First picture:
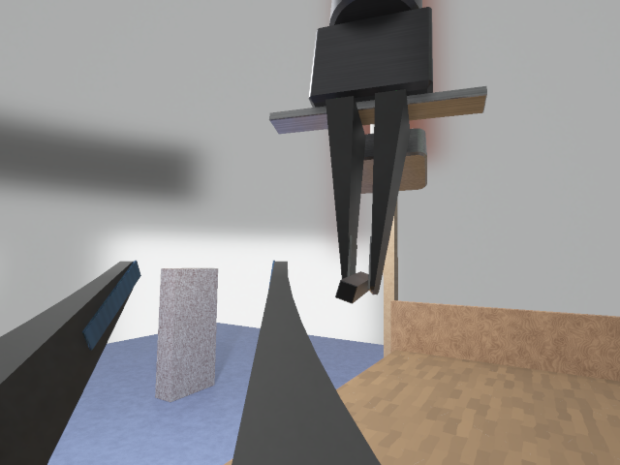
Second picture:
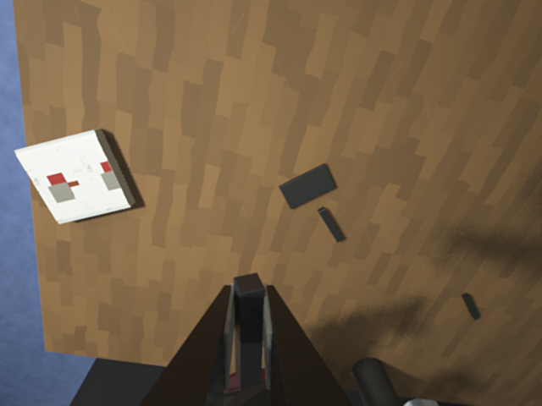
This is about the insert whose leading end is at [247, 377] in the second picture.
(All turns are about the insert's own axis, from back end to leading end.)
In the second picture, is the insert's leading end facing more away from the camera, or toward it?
Away
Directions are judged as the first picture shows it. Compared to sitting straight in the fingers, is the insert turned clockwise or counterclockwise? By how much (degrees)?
18° clockwise
